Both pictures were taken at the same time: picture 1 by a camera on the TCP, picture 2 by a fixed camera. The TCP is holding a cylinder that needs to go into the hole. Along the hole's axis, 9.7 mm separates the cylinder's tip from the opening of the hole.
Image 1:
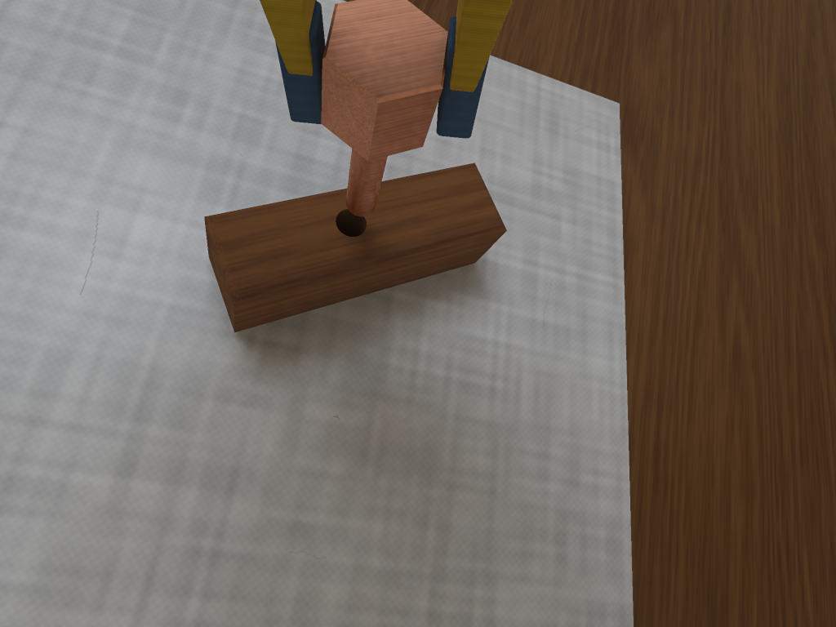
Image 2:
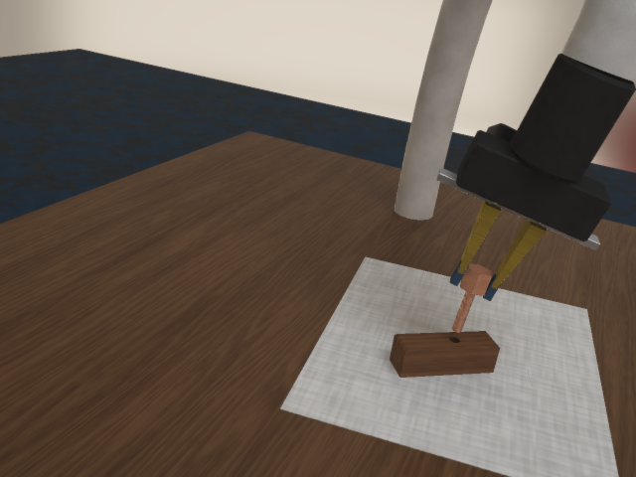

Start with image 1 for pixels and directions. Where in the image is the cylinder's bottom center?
[361, 202]
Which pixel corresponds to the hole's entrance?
[351, 222]
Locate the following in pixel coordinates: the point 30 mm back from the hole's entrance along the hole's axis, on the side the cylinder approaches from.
[377, 159]
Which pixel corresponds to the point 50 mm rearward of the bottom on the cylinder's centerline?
[385, 66]
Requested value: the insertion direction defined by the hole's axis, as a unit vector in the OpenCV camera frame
[-0.31, 0.33, 0.90]
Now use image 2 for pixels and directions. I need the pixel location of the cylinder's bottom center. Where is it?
[456, 330]
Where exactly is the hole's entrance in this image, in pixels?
[454, 340]
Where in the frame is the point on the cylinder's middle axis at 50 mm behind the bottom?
[477, 275]
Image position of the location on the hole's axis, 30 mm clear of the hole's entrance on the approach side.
[462, 308]
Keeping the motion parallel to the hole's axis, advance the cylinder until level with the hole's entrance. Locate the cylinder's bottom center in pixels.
[453, 340]
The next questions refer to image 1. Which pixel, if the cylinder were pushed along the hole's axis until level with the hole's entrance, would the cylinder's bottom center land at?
[353, 220]
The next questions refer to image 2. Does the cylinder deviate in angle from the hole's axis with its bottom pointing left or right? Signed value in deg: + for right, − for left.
-6
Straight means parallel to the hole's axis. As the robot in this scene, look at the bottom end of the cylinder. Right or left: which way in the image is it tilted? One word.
left
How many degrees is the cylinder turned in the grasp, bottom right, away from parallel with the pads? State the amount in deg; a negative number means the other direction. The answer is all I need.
+7
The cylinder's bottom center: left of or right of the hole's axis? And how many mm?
left, 0.5 mm
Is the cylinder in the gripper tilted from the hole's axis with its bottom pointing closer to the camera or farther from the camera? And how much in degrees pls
closer, 5°
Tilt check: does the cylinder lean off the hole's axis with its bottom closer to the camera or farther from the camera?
closer
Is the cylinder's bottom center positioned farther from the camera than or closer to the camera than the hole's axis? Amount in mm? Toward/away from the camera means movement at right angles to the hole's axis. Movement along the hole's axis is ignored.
closer, 0.8 mm
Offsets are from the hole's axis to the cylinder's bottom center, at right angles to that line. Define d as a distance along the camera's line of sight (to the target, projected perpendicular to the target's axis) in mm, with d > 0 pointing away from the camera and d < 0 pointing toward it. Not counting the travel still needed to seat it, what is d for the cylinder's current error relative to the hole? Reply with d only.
-0.8
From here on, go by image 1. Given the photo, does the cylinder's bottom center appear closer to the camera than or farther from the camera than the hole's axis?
farther
